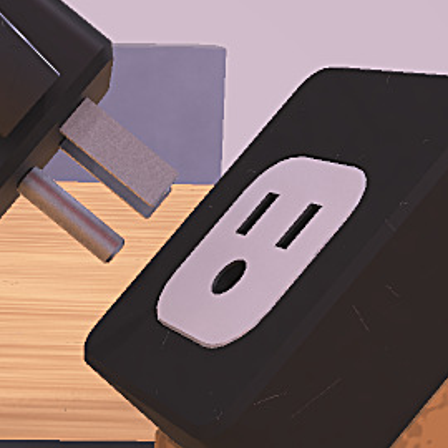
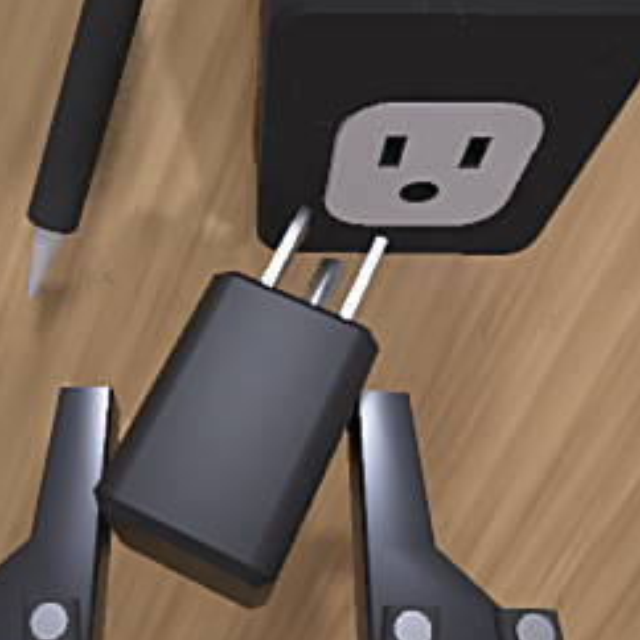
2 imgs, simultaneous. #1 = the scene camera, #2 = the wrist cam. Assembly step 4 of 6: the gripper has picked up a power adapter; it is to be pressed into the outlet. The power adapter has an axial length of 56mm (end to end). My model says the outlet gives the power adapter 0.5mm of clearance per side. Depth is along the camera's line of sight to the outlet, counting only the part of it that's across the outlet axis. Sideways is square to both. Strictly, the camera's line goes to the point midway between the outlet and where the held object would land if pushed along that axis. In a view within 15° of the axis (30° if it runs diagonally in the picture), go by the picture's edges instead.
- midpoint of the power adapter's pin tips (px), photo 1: (141, 223)
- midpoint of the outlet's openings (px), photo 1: (254, 246)
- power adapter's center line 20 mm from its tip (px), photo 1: (40, 140)
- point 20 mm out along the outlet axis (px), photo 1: (164, 155)
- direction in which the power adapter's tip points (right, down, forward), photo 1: [0.77, 0.64, -0.05]
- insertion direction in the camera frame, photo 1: [0.69, 0.62, 0.38]
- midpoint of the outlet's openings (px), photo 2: (426, 172)
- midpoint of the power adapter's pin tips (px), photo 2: (338, 247)
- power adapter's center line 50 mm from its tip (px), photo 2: (201, 522)
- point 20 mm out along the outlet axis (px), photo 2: (437, 281)
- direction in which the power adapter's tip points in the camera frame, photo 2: [0.44, -0.82, 0.36]
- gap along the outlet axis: 10 mm
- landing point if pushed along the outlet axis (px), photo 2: (336, 195)
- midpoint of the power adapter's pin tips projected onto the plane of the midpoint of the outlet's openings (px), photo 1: (185, 266)
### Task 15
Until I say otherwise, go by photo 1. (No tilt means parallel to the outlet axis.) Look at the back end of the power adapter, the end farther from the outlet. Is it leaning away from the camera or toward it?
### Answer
Away
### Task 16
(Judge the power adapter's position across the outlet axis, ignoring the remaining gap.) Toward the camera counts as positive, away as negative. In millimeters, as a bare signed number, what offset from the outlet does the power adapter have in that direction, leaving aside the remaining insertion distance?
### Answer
-12
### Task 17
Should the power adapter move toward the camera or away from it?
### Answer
toward
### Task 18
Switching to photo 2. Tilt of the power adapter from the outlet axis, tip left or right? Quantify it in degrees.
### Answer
right, 25°
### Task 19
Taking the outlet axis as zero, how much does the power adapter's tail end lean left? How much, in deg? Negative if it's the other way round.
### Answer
+25
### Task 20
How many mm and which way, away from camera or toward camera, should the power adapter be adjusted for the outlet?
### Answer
4 mm toward the camera.
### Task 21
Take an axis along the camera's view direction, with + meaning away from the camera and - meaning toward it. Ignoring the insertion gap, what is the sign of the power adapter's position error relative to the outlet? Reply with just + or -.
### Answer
+
